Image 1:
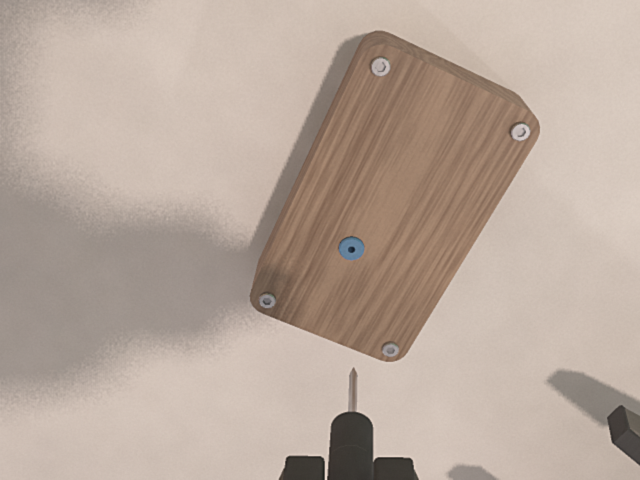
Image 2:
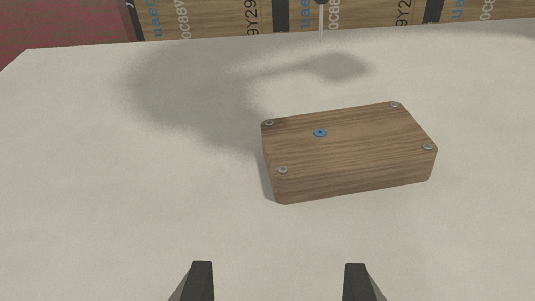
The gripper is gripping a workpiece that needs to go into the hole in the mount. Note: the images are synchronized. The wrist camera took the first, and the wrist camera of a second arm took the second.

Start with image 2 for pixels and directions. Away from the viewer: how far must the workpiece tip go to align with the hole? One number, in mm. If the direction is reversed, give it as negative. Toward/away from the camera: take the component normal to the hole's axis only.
+1.8
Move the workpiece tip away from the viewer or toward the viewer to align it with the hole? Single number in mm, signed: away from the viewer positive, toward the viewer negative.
+1.8
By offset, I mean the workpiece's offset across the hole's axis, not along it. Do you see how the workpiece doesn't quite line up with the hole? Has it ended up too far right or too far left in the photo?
It's ended up too far left.
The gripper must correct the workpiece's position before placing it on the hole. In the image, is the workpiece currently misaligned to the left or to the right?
To the left
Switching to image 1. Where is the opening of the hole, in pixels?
(351, 249)
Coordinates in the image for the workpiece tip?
(353, 367)
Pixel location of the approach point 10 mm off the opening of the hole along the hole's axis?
(351, 266)
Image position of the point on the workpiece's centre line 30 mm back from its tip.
(350, 465)
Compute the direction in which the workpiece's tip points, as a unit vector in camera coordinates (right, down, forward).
[0.05, -0.43, 0.90]
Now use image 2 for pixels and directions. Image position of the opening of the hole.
(320, 131)
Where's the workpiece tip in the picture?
(320, 42)
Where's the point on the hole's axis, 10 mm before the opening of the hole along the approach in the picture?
(320, 116)
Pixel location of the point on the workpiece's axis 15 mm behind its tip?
(321, 9)
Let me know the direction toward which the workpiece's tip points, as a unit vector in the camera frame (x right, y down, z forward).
[0.07, 0.78, 0.63]
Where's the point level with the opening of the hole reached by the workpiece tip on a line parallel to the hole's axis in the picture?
(317, 133)
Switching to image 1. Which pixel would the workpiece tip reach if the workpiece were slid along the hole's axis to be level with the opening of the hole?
(353, 256)
